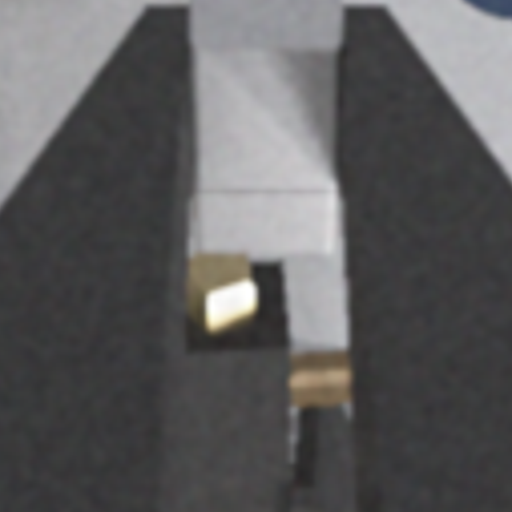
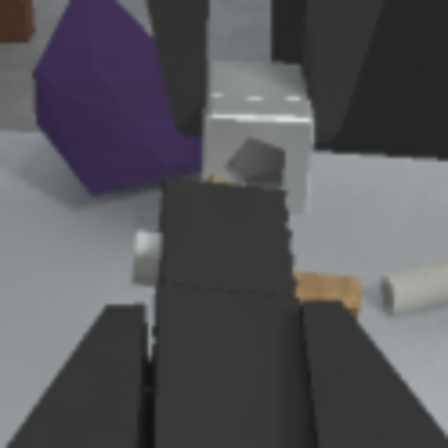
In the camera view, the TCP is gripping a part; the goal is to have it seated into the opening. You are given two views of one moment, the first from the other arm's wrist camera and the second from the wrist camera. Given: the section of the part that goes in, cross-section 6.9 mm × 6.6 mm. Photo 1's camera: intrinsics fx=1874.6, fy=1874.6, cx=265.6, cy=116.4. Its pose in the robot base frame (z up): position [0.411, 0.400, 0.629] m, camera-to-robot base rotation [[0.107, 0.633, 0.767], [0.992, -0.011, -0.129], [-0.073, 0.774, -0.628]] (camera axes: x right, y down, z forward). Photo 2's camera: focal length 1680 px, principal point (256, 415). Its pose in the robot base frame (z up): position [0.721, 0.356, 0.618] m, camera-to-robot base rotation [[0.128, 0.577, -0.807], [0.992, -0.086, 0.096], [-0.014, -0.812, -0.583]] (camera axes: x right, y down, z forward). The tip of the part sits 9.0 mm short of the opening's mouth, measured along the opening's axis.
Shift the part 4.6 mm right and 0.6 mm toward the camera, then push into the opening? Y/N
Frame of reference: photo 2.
No. Tilt the part's rear end 6° toward the camera, pivoting on its tip. Turn it 4° counterclockwise, as seen from its rear end. Then make that move, and push it straight in.
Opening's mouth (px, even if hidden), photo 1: (266, 206)
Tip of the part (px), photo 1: (218, 265)
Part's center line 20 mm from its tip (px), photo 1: (224, 383)
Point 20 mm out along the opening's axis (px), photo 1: (266, 350)
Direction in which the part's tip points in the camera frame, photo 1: [-0.01, -0.66, -0.75]
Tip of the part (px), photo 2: (219, 201)
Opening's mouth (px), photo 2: (257, 167)
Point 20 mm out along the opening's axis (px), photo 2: (263, 228)
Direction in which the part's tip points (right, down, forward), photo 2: [-0.03, -0.55, 0.84]
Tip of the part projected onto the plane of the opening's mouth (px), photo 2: (218, 174)
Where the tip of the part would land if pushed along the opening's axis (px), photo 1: (216, 197)
